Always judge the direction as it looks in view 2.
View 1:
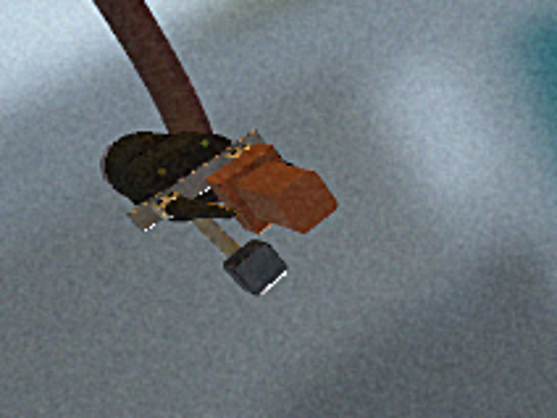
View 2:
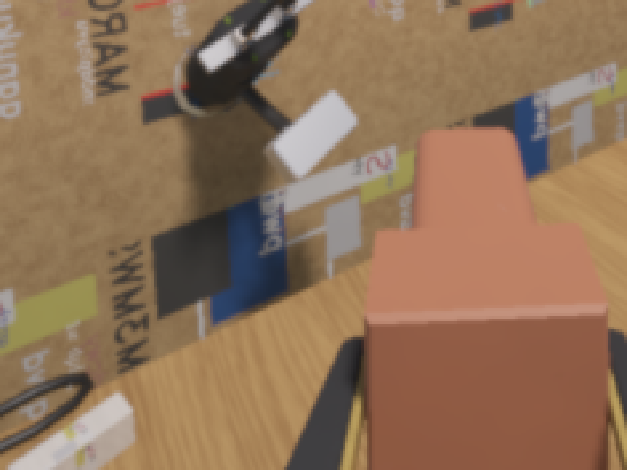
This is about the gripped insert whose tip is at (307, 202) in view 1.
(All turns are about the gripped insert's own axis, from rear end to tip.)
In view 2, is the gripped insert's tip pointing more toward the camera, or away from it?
away
